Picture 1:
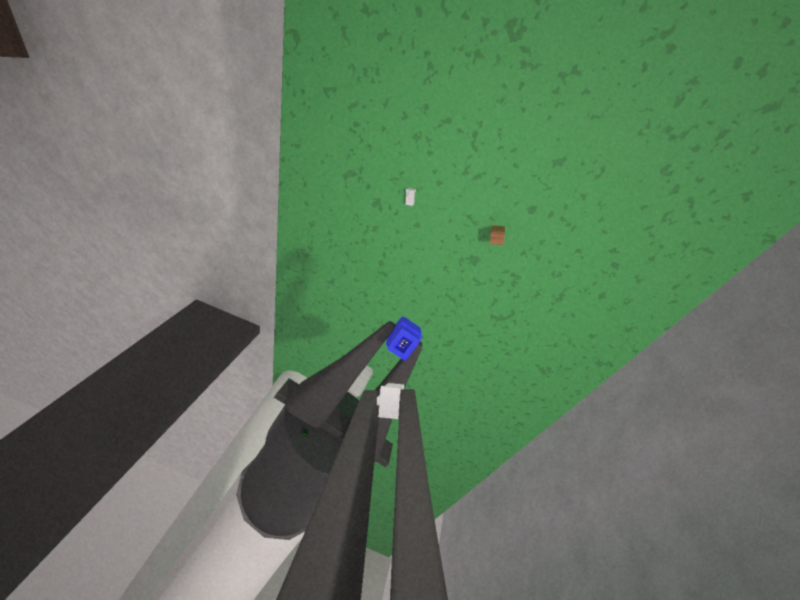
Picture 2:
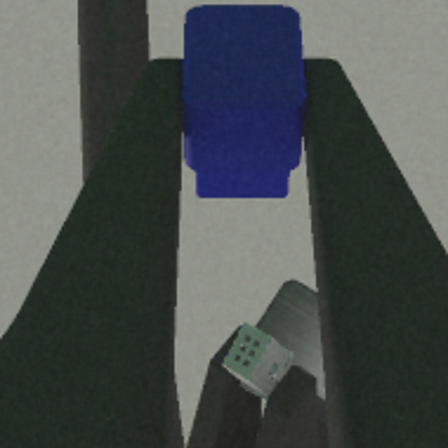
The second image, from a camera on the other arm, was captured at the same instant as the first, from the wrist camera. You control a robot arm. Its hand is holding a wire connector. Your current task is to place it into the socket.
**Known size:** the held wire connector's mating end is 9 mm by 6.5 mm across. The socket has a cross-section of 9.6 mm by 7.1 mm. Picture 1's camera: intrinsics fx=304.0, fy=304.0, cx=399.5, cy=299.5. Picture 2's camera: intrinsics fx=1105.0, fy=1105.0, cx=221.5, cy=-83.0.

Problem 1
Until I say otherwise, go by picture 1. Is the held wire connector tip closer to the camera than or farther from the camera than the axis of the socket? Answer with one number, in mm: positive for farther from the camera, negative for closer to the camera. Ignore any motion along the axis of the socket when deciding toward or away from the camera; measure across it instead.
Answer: -0.3
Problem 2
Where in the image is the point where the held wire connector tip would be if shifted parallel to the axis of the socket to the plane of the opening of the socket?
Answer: x=400, y=344
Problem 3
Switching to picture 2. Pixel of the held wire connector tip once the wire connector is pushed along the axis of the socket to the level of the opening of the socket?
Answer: x=252, y=158
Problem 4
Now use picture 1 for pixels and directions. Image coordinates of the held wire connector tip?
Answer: x=395, y=394
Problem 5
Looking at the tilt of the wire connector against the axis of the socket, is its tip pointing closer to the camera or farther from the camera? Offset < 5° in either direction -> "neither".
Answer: farther
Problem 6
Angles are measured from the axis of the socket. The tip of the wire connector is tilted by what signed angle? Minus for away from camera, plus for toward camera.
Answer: -20°
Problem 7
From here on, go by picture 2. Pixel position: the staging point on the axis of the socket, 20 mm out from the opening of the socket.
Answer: x=239, y=227
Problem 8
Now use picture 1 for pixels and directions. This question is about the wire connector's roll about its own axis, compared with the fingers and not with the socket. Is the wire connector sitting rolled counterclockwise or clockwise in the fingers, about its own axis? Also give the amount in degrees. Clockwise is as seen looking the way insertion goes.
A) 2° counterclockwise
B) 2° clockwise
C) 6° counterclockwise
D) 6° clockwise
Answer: D
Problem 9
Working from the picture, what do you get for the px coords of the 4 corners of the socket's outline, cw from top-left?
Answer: x=403, y=335, x=412, y=342, x=403, y=354, x=394, y=347
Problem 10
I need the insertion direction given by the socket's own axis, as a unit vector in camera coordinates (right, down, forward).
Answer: [0.03, -0.21, 0.98]
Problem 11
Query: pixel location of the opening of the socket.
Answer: x=403, y=344
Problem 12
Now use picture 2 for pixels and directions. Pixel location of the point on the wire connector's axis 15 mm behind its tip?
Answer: x=265, y=367
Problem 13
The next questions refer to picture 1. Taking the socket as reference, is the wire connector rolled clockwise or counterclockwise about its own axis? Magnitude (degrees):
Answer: counterclockwise, 32°
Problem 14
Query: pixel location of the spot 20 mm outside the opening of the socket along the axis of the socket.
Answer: x=402, y=357
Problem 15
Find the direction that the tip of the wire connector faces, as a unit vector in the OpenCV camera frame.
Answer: [0.11, 0.15, 0.98]
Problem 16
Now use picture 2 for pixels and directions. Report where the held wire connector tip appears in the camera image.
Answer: x=247, y=350
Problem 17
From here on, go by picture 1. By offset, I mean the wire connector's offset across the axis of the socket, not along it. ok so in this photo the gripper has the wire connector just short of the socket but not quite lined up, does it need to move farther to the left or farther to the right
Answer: farther to the right
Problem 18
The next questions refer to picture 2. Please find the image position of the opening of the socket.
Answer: x=241, y=154
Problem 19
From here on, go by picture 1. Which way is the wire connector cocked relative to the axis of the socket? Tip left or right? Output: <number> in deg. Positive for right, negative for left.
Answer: 6
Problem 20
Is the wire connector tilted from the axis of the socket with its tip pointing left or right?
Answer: right
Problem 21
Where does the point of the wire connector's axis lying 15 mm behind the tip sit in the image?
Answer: x=390, y=401
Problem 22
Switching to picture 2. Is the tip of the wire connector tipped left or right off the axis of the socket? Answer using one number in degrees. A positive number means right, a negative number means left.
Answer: -15
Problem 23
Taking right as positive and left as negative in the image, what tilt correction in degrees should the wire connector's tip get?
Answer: 15°
